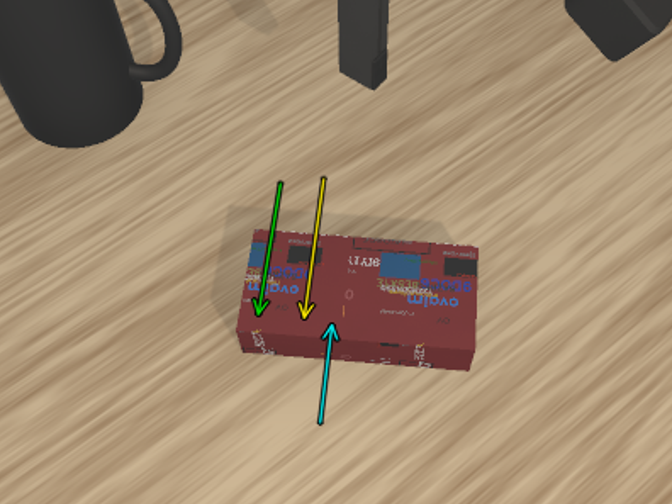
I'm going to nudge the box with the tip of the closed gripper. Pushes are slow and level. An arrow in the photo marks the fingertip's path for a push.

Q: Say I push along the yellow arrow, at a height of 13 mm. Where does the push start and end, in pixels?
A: From (323, 178) to (304, 317)

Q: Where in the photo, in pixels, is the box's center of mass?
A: (360, 299)

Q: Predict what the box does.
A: It slides, and turns counterclockwise by about 40° (seen from above).
